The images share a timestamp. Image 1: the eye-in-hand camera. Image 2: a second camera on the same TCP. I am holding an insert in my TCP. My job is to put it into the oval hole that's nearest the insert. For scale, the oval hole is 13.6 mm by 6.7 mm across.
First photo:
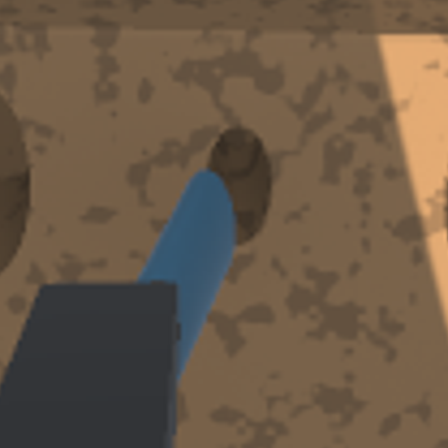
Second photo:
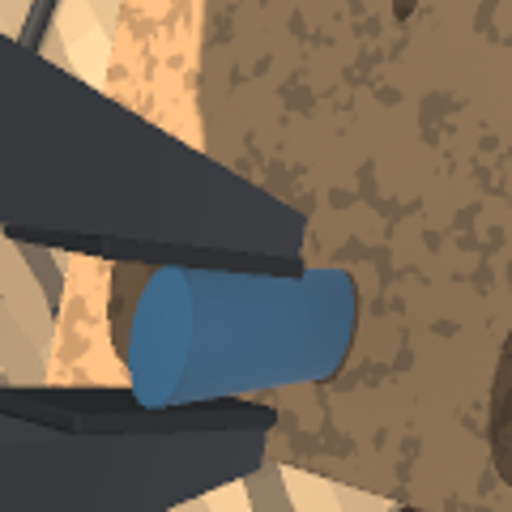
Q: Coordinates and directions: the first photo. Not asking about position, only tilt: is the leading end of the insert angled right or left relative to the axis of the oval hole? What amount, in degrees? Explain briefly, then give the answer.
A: Leading end at [207, 226]
10 mm back along its center line: [181, 281]
If it were straight, that would be at [205, 283]
The difference has a component of 23.6 px left
At about 10.68 px/mm, that's 23.6 / 10.68 = 2.2 mm
Its back end leans asin(2.2 / 10) = 13° that way, so its leading end points right
Final answer: 13° right
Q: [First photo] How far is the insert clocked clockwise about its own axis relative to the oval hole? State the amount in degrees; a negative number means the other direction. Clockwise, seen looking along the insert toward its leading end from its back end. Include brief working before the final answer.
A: Across its leading end, its midline runs from [180, 224] to [235, 229]
Matched to the oval hole, that would run from [180, 223] to [235, 230]
So it's rolled about 2° counterclockwise
Final answer: -2
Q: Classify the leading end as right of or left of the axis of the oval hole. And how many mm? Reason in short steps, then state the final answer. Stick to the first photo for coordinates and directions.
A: Leading end at [207, 226], oval hole at [237, 188]
Gap along the axis ≈ 5.9 mm
Pushed straight in, it lands at [209, 196]
Its miss has a component of 28.5 px left
Scale that way ≈ 9.76 px/mm
Offset = 28.5 / 9.76 = 2.9 mm
Final answer: 2.9 mm left
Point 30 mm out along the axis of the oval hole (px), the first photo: [235, 366]
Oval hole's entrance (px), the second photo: [329, 327]
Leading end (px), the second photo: [327, 323]
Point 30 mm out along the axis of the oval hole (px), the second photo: [183, 319]
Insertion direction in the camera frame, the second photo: [0.57, -0.02, 0.82]
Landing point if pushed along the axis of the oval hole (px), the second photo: [353, 325]
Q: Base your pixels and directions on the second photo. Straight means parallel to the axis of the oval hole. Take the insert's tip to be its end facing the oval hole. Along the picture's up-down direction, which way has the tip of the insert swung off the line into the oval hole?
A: Upward
